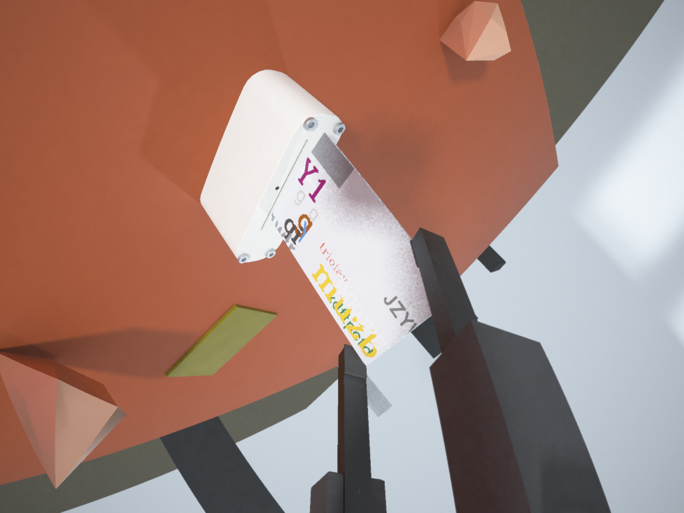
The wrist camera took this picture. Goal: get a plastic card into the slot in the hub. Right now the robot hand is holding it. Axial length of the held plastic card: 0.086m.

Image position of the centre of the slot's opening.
[282, 187]
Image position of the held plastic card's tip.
[294, 177]
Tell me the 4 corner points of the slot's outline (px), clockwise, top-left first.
[306, 140], [309, 140], [263, 229], [260, 229]
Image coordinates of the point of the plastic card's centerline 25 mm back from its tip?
[323, 217]
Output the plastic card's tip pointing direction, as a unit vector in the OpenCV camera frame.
[-0.54, -0.78, 0.33]
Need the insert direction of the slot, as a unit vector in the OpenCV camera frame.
[-0.60, -0.70, 0.38]
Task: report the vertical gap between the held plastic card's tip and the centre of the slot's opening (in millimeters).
4.2
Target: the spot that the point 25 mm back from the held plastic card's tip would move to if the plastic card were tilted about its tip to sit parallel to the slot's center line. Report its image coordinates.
[326, 212]
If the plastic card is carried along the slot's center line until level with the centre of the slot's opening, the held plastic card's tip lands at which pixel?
[290, 172]
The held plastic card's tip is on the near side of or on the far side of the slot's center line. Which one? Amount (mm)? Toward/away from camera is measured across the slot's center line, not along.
5.7 mm to the near side
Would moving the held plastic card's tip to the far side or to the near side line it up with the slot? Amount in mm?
5.7 mm to the far side
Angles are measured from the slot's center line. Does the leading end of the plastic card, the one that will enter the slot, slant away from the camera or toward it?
toward
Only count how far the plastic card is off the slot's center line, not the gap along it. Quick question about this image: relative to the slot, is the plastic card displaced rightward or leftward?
It's displaced rightward.
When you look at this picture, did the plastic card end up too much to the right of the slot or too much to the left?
right
